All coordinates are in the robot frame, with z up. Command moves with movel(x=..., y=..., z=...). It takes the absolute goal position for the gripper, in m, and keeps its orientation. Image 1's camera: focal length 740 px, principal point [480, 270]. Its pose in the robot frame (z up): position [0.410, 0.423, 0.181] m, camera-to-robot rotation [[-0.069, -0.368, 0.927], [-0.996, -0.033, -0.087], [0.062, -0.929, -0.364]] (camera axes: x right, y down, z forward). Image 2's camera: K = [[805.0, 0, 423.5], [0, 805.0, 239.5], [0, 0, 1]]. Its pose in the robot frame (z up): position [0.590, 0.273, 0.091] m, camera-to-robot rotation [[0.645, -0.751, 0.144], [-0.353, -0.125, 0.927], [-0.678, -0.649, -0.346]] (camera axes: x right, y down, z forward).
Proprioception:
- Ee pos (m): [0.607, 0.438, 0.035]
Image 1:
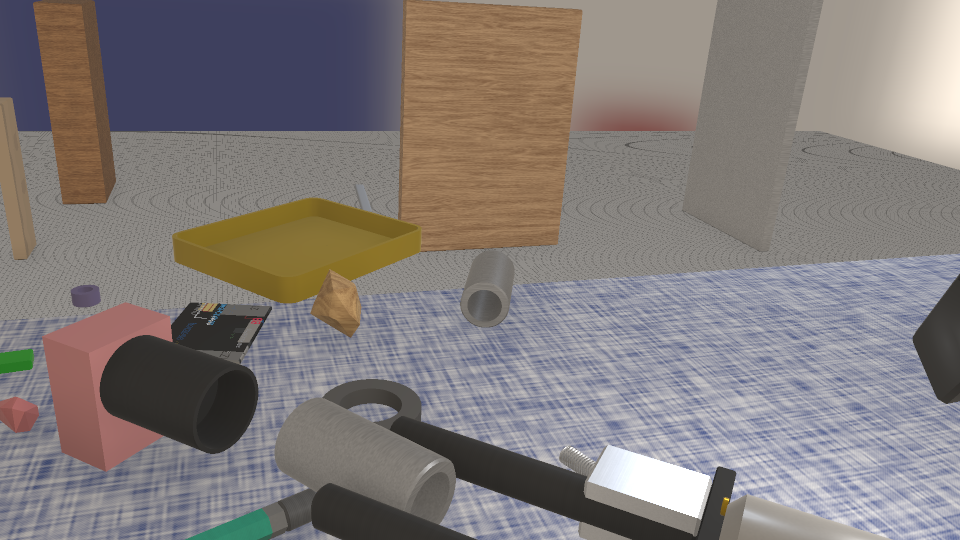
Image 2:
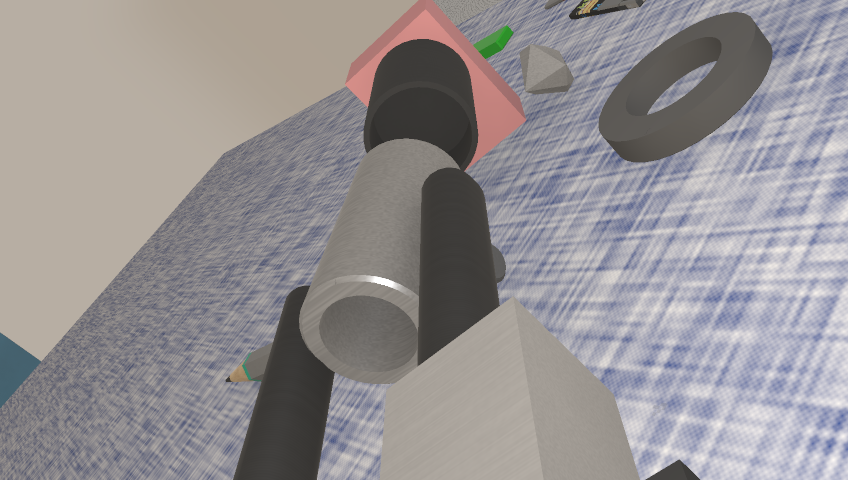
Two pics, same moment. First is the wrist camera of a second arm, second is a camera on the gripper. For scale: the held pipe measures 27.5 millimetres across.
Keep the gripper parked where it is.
movel(x=0.607, y=0.438, z=0.035)
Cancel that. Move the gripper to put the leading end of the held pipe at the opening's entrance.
movel(x=0.626, y=0.469, z=0.033)
